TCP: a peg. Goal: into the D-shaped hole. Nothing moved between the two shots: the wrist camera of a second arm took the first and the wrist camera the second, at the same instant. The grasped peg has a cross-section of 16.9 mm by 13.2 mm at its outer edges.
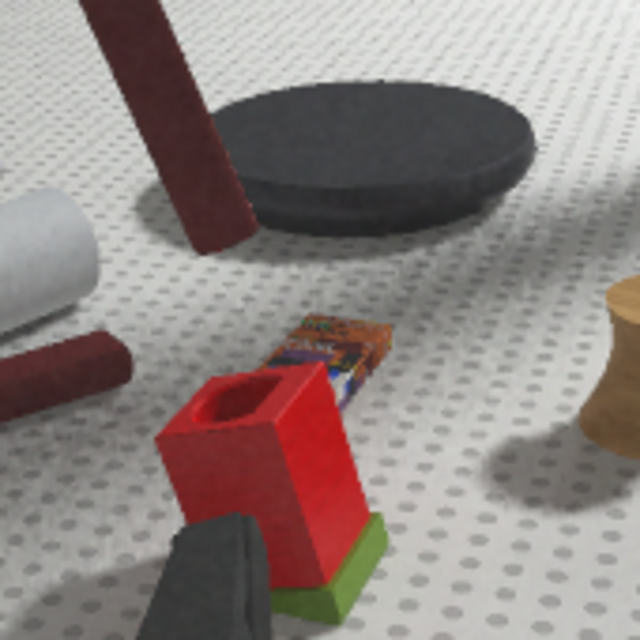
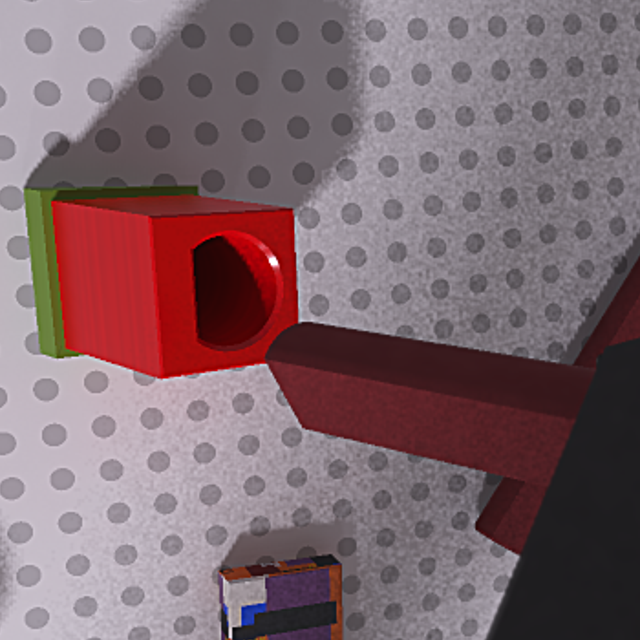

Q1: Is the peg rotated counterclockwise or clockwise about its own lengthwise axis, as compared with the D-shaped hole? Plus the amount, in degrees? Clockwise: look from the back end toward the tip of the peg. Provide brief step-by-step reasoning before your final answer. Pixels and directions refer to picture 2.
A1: Across its tip, its midline runs from (275, 398) to (326, 352)
Matched to the D-shaped hole, that would run from (271, 380) to (330, 369)
So it's rolled about 29° counterclockwise
So: 29° counterclockwise
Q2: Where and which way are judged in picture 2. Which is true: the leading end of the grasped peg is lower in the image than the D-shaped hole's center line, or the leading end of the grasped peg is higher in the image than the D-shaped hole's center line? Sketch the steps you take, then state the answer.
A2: Tip at (301, 374), D-shaped hole at (230, 291)
Gap along the axis ≈ 29.3 mm
Pushed straight in, it lands at (205, 348)
Its miss has a component of 60.7 px toward the bottom of the picture
Scale that way ≈ 5.82 px/mm
Offset = 60.7 / 5.82 = 10.4 mm
So: lower
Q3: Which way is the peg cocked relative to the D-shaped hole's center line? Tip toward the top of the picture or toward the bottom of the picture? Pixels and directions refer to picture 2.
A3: down
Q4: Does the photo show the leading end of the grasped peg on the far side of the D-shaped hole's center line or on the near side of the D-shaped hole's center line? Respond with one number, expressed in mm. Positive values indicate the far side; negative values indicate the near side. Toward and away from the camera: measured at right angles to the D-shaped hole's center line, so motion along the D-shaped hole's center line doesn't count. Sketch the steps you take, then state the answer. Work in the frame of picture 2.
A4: Picture 2: tip at (301, 374), D-shaped hole at (230, 291)
Picture 1: tip at (235, 236), D-shaped hole at (239, 398)
Let g be the gap along the axis, d the offset away from picture 2's camera, and s the offset downward in picture 2
s ≈ 10.4 mm
In picture 2 it looks 12.8 mm out along the axis: 0.51 g + 0.86 d - 0.04 s = 12.8
In picture 1 it looks 29.3 mm out along the axis: 0.94 g + 0.26 d + 0.22 s = 29.3
Solving: g = 29.3 mm, d = -2.0 mm
So: -2.0
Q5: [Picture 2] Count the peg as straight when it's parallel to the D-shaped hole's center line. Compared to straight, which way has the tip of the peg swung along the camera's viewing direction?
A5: Toward the camera
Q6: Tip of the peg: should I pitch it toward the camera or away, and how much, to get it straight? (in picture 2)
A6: Away, 7°
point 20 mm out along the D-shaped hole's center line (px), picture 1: (207, 305)
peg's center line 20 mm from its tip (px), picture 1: (191, 137)
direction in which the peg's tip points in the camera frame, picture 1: [0.42, 0.81, 0.41]
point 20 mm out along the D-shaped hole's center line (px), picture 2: (294, 305)
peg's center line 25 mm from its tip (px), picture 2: (415, 397)
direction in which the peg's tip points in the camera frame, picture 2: [-0.81, -0.16, 0.56]
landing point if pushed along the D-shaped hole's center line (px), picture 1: (279, 374)
